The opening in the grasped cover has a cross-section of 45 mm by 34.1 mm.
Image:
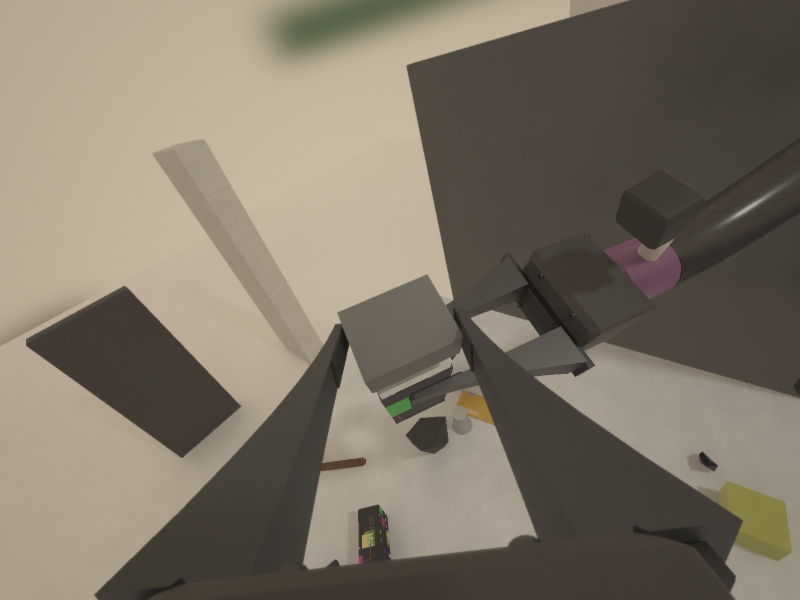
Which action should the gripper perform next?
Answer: It's lined up and straight, so push it straight on.

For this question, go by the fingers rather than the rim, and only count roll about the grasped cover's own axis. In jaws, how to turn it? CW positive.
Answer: +18°
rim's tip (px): (403, 351)
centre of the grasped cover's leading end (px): (401, 341)
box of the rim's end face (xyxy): [357, 311, 451, 394]
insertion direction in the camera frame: [0.07, 0.46, 0.89]
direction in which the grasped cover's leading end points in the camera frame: [0.07, 0.46, 0.88]
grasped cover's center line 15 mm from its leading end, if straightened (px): (399, 330)
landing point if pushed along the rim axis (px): (403, 351)
